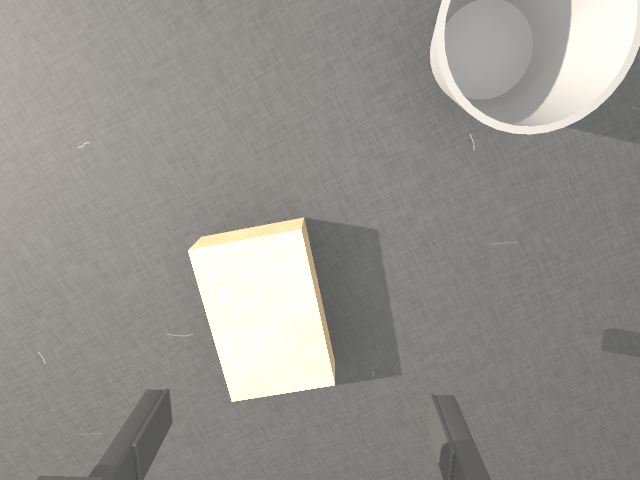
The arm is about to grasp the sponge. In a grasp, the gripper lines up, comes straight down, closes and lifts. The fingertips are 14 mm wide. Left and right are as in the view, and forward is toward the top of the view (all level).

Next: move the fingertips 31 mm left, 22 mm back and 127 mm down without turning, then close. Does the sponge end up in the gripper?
Yes

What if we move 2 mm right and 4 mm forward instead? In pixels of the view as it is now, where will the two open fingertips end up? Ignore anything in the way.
(174, 396) and (433, 401)

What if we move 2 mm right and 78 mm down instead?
(226, 312) and (401, 315)

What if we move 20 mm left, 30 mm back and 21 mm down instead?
(147, 434) and (365, 439)

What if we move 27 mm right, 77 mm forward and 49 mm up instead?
(184, 240) and (635, 245)
